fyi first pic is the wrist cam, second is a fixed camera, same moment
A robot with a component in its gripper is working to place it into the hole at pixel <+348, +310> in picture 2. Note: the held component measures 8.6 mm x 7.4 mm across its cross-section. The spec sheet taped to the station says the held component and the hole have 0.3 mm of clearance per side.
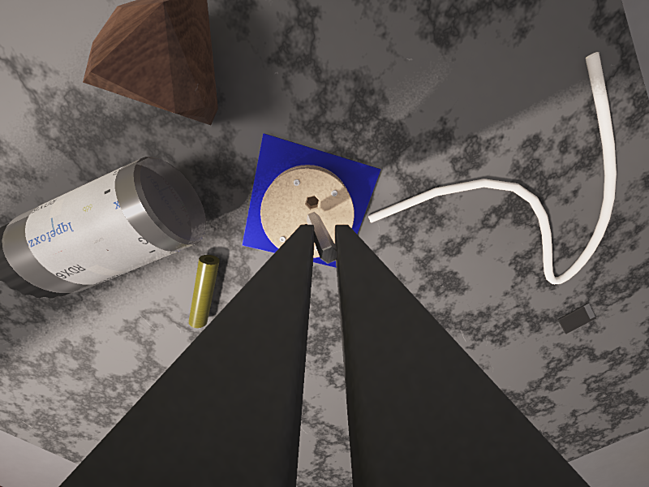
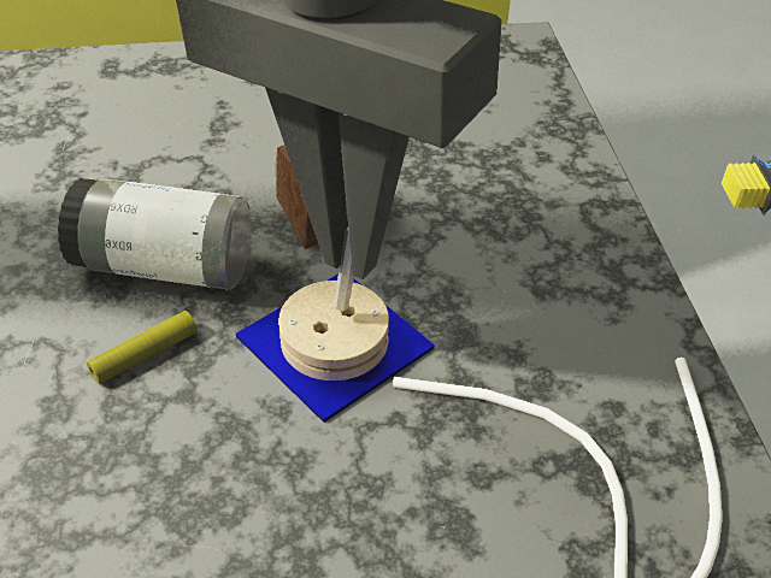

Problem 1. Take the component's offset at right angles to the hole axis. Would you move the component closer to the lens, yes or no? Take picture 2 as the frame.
No
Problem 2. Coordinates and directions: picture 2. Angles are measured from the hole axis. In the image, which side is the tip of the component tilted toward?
Left
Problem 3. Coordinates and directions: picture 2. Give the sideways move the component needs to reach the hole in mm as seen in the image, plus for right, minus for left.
+4 mm
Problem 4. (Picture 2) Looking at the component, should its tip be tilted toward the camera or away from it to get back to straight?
toward
